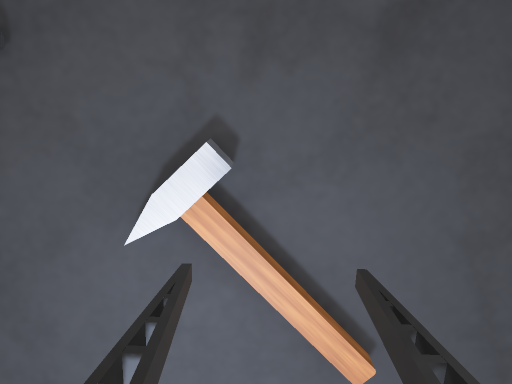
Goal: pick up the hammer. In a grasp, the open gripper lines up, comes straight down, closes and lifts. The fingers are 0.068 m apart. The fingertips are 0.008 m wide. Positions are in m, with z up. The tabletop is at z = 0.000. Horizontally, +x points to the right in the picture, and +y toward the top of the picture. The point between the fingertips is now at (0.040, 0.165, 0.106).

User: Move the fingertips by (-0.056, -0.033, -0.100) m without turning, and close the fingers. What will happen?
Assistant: A finger hits the hammer on the way in.
